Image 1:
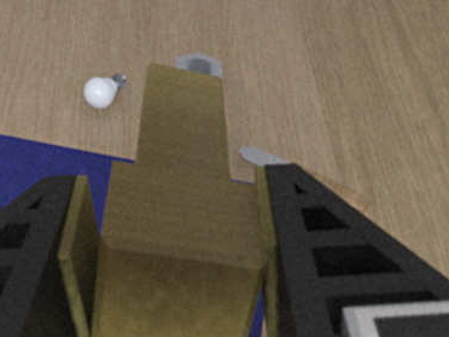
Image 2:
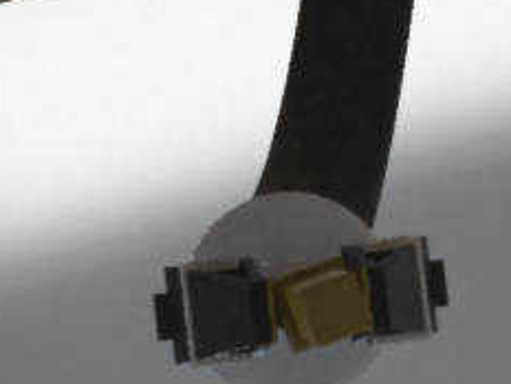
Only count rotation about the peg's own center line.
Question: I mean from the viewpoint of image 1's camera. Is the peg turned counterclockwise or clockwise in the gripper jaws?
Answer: Clockwise
